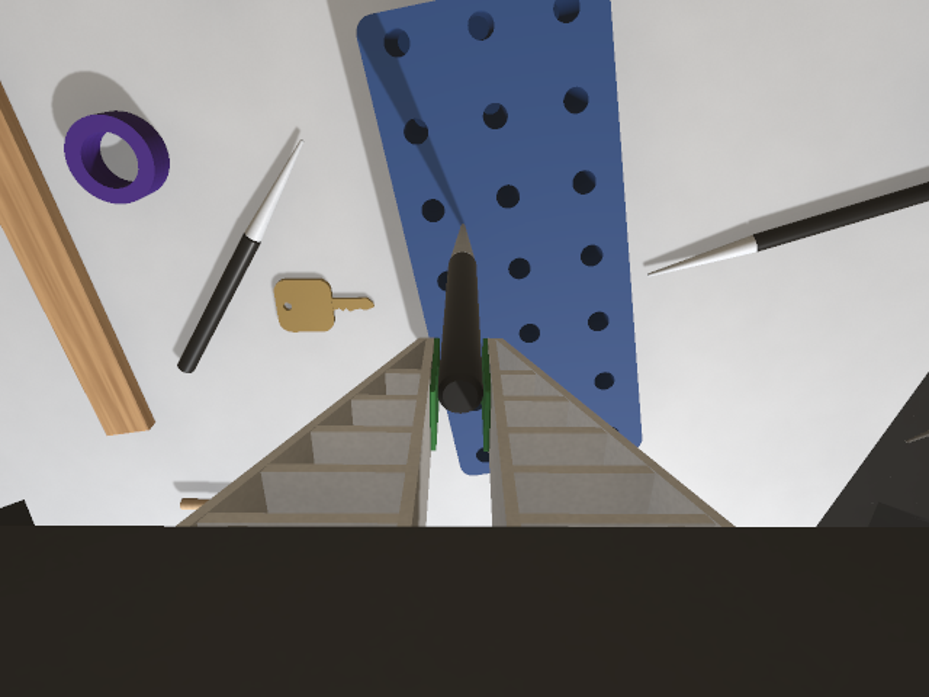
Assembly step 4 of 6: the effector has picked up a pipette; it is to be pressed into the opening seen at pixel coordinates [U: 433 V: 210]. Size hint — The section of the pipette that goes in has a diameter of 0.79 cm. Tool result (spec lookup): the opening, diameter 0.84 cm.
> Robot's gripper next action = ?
Shift the pipette 10.7 mm to the left and 5.5 mm toward the top of the picture. Then push it straight in.
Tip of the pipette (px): (463, 225)
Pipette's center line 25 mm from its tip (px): (462, 244)
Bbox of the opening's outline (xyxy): [421, 199, 444, 222]
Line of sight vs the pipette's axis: 13.4°
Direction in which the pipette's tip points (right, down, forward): [-0.02, -0.43, 0.90]
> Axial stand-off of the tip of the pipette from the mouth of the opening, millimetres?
Unclear from nearly end-on: roughly 0 to 16 mm. A look from the side would help.
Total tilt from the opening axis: 1.8°
